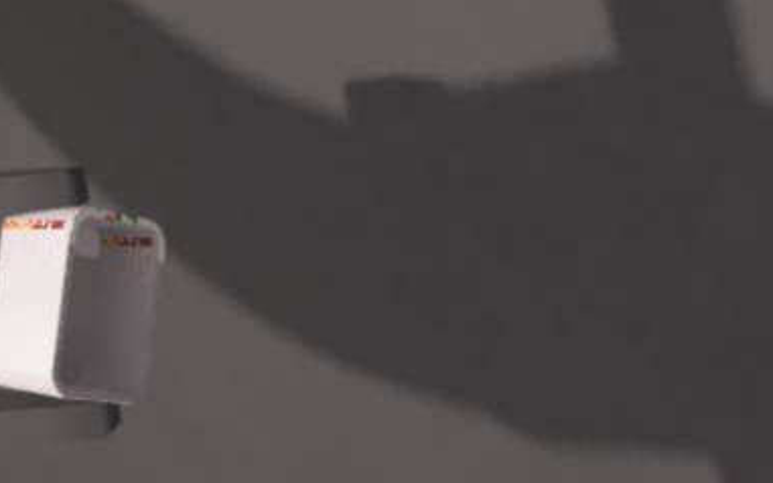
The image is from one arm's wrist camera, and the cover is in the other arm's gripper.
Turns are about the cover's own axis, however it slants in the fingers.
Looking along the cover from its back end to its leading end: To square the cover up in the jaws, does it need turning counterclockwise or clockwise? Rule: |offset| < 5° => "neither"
clockwise

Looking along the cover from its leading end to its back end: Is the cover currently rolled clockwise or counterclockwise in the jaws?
clockwise
